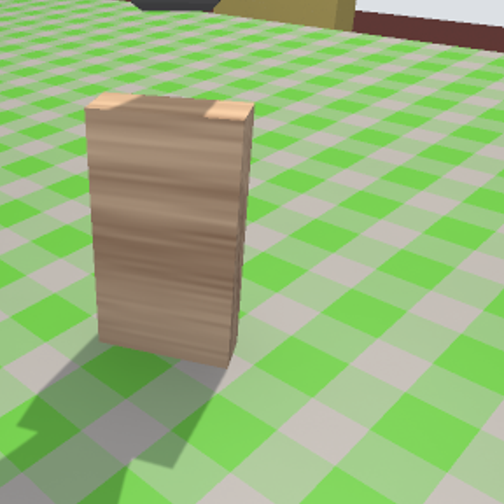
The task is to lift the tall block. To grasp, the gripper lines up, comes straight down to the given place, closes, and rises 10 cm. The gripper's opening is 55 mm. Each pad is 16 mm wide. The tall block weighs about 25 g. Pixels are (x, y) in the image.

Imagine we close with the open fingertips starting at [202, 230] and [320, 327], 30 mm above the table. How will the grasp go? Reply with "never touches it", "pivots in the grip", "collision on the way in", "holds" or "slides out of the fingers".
slides out of the fingers
